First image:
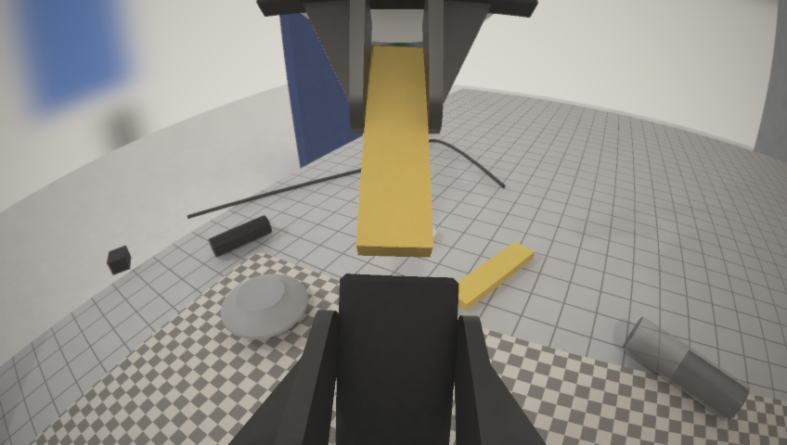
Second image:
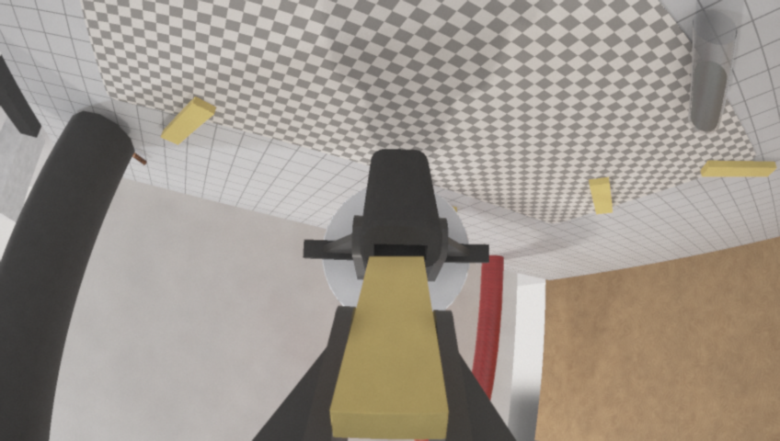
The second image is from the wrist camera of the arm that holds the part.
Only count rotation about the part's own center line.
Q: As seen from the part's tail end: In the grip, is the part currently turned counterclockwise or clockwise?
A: Counterclockwise

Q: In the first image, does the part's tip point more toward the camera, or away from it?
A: Toward

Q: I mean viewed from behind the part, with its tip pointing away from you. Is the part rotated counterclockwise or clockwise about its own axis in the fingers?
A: Counterclockwise
